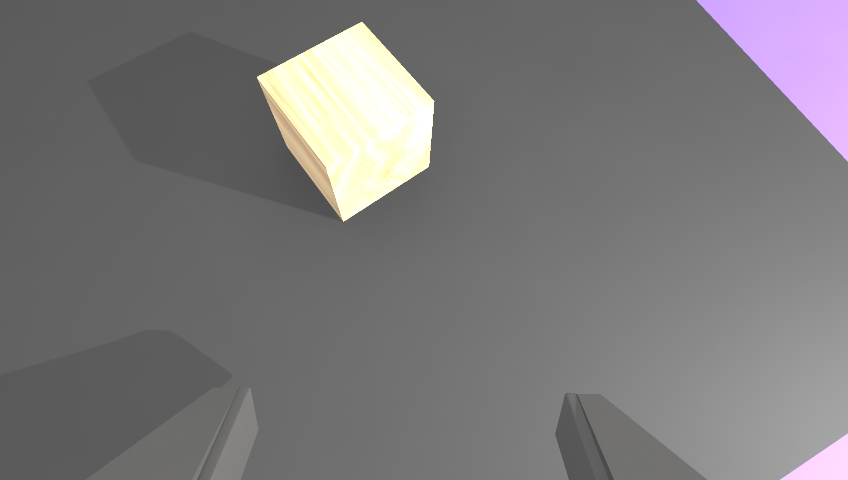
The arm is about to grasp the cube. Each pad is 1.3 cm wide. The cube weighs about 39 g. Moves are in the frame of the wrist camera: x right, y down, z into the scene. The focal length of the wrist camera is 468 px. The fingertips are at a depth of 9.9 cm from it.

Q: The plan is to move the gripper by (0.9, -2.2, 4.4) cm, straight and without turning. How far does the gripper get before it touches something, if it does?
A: All the way
